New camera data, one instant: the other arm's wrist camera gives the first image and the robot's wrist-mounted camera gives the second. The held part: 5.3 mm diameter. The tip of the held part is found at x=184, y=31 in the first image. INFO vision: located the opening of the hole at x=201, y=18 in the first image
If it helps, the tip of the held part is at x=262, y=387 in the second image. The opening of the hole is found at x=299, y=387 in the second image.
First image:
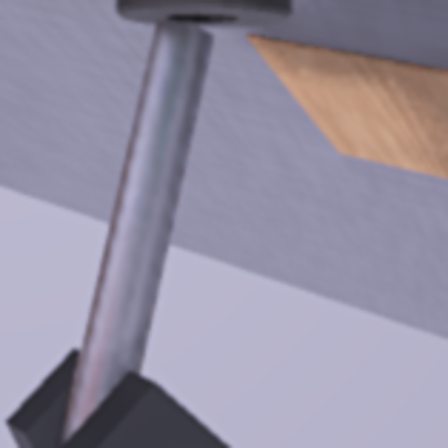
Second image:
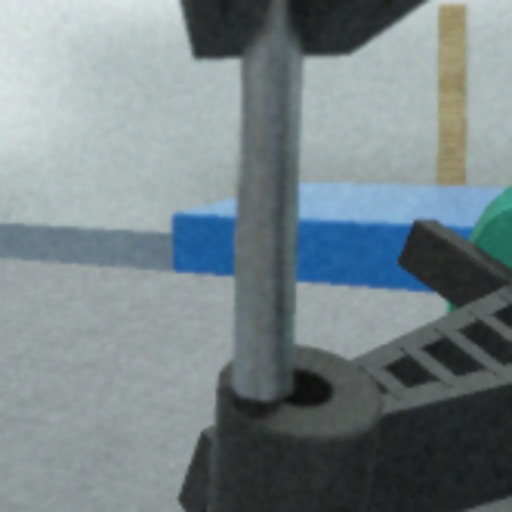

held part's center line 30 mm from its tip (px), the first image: x=108, y=370
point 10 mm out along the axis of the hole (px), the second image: x=310, y=292
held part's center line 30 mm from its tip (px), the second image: x=271, y=49
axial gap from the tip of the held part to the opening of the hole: 1 mm
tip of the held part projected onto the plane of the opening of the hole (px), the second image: x=261, y=394
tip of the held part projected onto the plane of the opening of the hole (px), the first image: x=185, y=22
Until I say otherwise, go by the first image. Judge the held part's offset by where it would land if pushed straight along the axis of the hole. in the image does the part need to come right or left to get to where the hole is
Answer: right
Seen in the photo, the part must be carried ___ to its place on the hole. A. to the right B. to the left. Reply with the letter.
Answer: A
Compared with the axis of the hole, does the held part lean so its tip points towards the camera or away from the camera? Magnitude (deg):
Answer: away, 7.1 degrees
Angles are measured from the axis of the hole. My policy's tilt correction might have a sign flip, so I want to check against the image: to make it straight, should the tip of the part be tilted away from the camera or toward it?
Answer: The tip should be tilted toward the camera.
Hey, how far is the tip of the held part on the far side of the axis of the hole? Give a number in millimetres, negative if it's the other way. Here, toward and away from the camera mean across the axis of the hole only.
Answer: 3
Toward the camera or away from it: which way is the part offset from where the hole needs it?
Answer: Away
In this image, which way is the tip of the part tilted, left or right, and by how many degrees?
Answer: Right, 10.6 degrees
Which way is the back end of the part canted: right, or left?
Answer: It's canted left.
